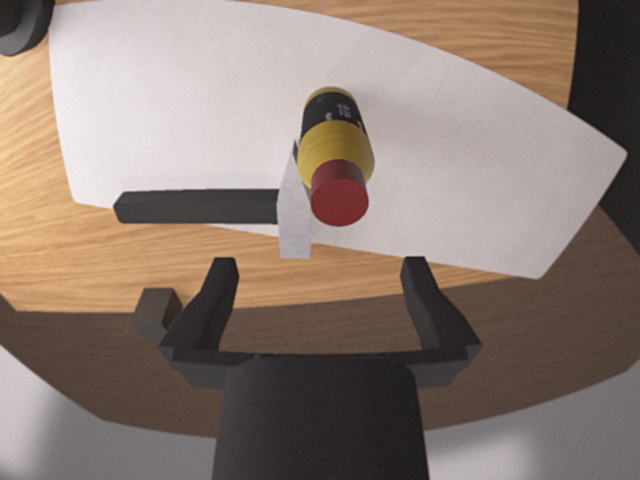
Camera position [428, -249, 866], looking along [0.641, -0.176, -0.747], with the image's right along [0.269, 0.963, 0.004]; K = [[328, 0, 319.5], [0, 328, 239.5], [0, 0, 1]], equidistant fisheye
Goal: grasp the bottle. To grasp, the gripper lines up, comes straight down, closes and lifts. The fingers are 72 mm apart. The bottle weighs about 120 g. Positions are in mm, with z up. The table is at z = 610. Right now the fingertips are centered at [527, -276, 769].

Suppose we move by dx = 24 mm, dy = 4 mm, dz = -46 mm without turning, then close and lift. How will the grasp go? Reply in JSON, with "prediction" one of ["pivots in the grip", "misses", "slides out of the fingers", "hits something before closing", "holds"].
{"prediction": "misses"}
